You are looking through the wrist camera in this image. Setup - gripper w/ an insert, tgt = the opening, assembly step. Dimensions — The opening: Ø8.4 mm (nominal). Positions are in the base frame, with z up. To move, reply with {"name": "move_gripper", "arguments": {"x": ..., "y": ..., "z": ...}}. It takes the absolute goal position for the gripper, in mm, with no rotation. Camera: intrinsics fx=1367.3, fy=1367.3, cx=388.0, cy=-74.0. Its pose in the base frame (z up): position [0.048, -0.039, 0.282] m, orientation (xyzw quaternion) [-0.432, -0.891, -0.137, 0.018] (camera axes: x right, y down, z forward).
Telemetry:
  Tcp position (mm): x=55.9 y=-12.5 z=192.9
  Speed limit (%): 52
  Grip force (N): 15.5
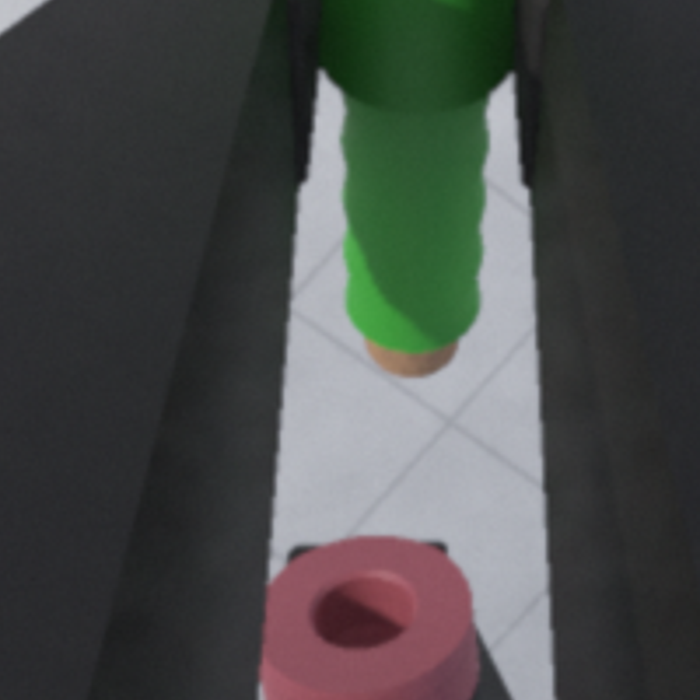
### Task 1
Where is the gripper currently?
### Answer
x=55.9 y=-12.5 z=192.9

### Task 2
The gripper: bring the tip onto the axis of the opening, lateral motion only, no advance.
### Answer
{"name": "move_gripper", "arguments": {"x": 60.3, "y": -16.9, "z": 191.4}}
